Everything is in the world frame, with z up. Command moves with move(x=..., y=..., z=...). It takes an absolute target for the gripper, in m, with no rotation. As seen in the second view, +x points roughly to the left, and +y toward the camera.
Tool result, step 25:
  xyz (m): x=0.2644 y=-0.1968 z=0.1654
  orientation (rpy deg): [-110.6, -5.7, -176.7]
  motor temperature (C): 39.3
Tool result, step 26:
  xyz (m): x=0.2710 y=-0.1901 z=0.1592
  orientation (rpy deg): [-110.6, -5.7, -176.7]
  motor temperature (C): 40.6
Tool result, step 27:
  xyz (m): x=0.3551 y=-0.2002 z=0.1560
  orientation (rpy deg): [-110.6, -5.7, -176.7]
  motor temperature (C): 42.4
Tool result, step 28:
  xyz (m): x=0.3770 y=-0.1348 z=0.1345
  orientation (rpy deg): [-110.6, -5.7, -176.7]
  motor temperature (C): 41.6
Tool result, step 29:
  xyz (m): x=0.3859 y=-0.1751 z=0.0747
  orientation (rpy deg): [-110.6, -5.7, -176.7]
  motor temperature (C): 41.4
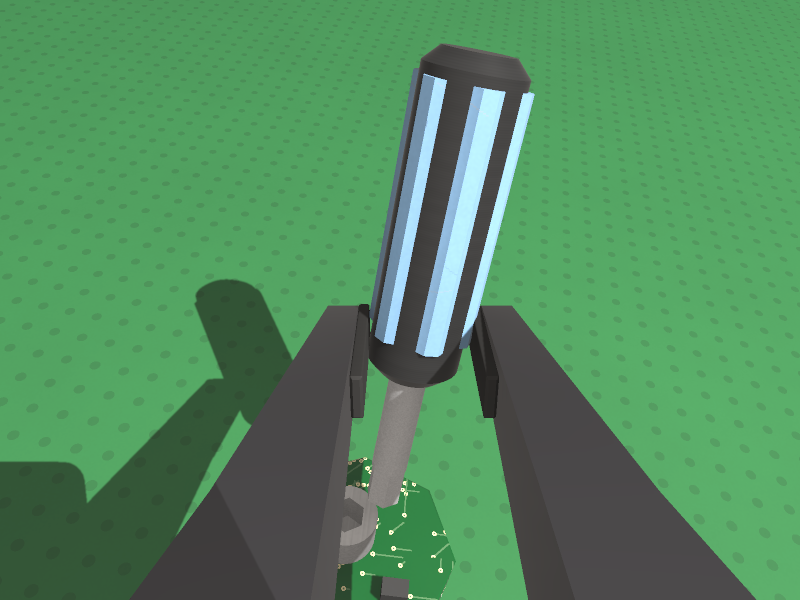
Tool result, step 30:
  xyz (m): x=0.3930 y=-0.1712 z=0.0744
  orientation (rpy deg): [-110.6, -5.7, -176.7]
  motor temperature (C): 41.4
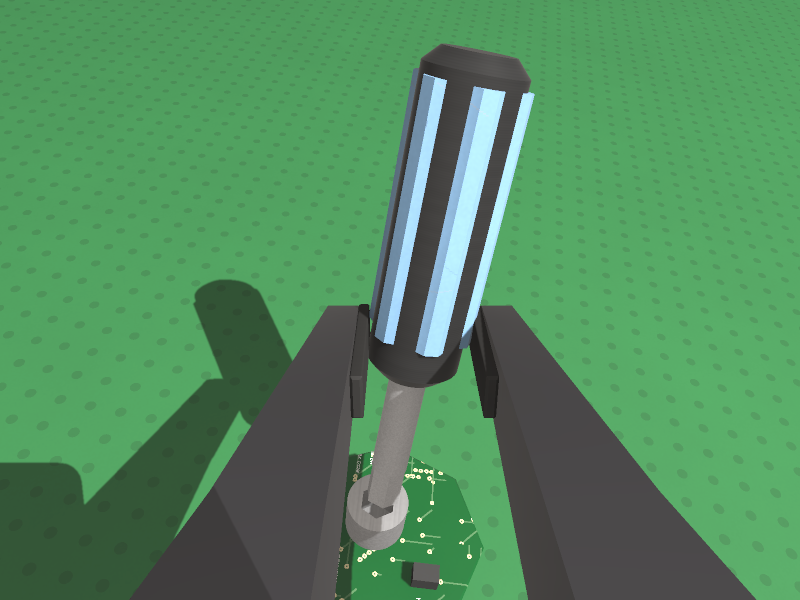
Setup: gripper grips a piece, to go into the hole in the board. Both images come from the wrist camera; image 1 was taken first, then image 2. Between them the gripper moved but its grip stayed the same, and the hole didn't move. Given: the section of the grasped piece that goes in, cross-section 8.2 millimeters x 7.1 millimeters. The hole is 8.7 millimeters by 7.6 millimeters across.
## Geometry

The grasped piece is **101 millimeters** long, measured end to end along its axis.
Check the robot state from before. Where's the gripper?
x=0.3930 y=-0.1712 z=0.0744
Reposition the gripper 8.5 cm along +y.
move(x=0.3930, y=-0.0862, z=0.0744)
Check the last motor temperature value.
41.4 C
